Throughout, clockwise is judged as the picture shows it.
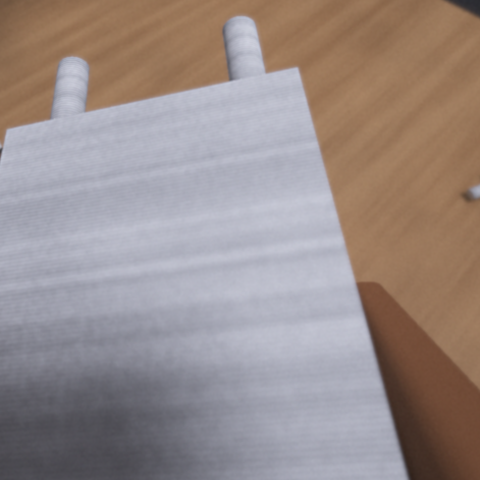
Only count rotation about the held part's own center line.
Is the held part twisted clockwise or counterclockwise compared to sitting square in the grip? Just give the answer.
Counterclockwise

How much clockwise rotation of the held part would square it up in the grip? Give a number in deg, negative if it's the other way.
17
